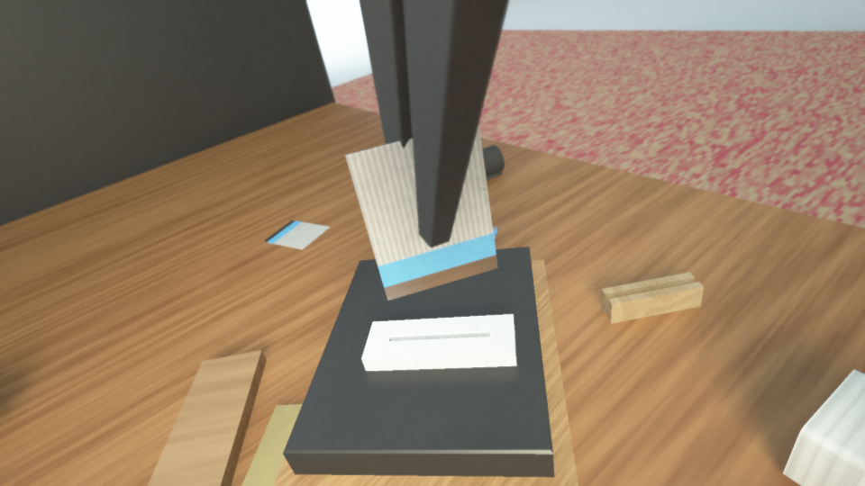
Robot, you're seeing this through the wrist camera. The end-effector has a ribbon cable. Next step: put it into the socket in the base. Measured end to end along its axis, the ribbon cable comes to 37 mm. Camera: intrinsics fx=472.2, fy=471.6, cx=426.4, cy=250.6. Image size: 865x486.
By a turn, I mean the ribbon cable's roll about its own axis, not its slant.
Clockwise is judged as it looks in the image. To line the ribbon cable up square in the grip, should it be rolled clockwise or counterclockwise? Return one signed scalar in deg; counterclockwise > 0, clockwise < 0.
+14

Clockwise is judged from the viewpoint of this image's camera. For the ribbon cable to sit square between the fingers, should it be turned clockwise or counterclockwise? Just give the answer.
Counterclockwise
